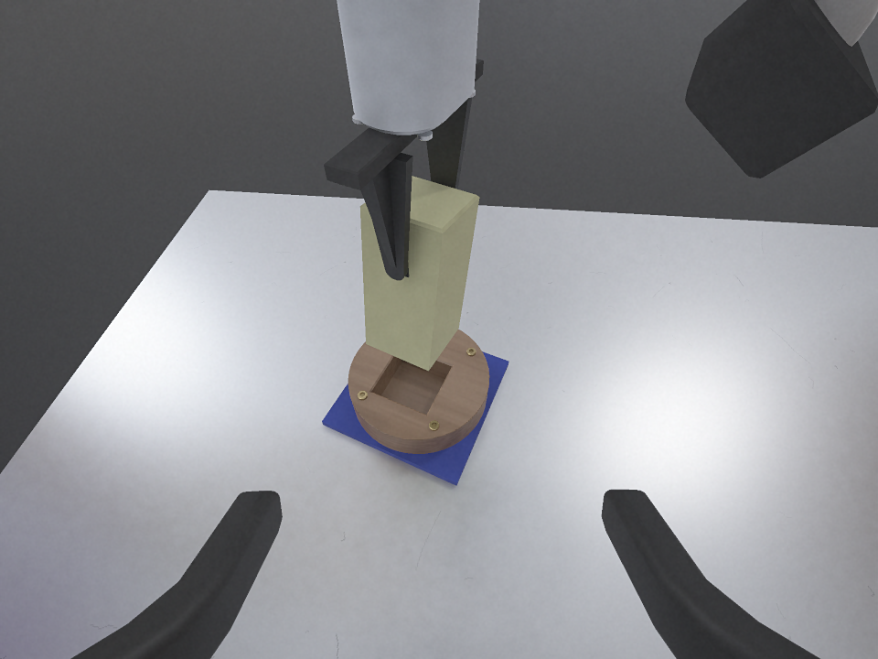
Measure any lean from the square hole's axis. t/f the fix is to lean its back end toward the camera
true

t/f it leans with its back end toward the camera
false

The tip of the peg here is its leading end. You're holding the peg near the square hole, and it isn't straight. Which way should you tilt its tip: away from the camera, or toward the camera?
away

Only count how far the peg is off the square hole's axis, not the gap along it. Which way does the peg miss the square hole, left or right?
right

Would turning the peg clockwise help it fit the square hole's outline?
No.

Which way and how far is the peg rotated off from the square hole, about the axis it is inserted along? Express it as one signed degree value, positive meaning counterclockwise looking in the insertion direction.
-2.0°

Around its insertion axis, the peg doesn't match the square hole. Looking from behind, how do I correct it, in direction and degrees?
Counter-clockwise by 2.0°

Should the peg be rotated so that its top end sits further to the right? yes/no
no

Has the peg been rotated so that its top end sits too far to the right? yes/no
yes

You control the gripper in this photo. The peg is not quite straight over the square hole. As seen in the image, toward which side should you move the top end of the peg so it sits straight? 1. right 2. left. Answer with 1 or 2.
2

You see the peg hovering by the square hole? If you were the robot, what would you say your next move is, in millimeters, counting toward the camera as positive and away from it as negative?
-13 mm
